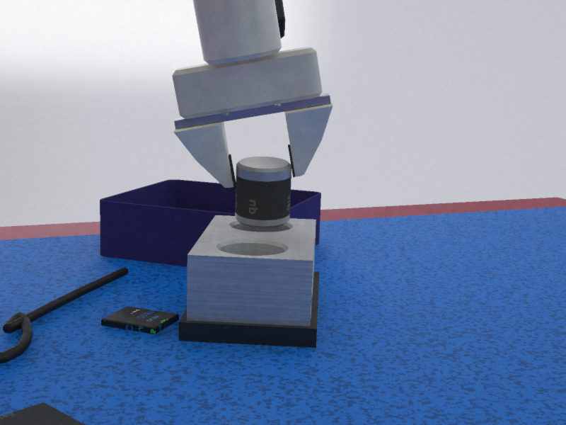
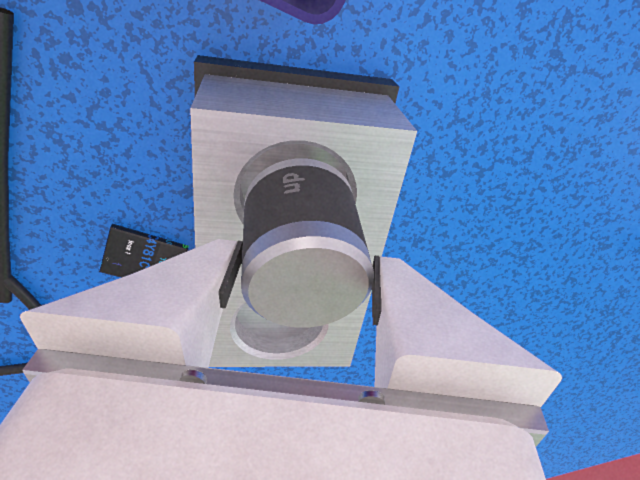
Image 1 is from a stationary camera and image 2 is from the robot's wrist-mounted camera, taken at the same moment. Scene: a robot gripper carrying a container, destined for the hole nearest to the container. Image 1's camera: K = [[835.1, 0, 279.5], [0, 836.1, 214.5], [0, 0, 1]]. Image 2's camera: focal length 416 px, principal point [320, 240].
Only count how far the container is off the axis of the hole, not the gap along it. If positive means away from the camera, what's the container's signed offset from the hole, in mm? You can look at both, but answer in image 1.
+0.7 mm
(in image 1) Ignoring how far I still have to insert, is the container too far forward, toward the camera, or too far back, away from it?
It's too far back.
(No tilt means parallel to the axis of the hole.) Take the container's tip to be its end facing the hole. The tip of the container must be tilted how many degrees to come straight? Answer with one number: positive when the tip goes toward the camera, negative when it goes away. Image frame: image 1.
+7°
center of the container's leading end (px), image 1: [262, 220]
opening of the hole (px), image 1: [261, 225]
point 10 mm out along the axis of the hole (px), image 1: [261, 210]
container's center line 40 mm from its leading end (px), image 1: [264, 163]
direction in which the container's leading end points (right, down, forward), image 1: [-0.03, 0.95, 0.30]
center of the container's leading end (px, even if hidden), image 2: [299, 201]
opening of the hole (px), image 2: [296, 198]
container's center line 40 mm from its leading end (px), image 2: [309, 289]
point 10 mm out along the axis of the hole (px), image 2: [298, 213]
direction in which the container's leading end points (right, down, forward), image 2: [-0.11, -0.67, 0.73]
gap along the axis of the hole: 3.3 mm
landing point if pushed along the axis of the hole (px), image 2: [298, 197]
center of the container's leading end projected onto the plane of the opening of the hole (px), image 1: [262, 225]
